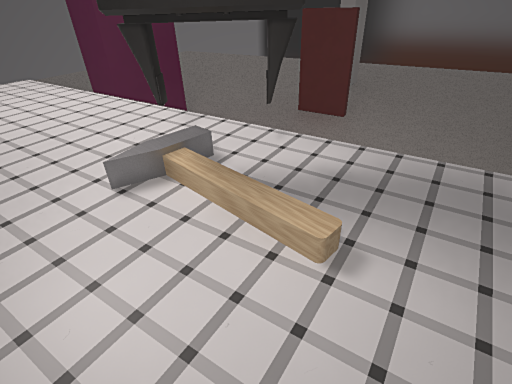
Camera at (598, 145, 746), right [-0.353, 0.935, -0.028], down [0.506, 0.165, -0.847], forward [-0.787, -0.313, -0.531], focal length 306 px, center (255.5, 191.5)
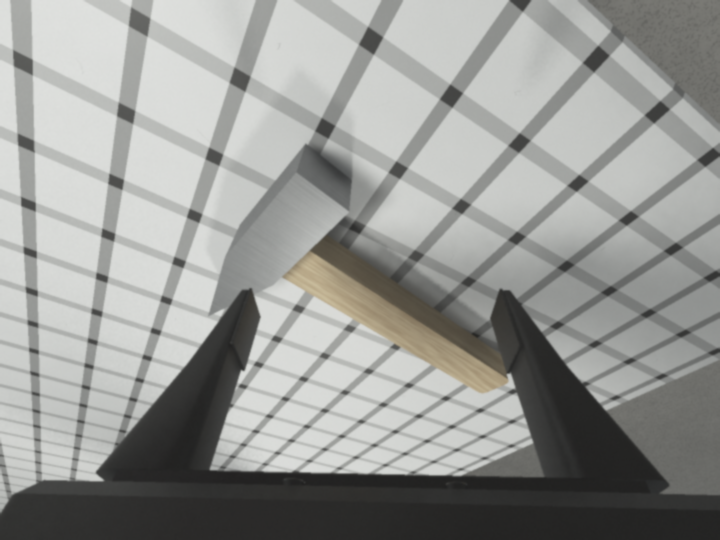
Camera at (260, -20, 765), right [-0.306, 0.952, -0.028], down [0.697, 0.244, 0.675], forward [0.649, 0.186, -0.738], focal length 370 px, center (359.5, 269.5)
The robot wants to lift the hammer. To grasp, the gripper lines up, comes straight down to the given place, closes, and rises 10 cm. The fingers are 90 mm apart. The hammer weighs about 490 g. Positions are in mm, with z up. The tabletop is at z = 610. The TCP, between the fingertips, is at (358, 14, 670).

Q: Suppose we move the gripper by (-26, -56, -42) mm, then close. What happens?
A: A finger catches its edge, and pushes it aside.

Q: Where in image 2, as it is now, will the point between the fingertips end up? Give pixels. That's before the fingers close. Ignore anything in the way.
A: (259, 148)

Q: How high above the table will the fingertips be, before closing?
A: 17 mm
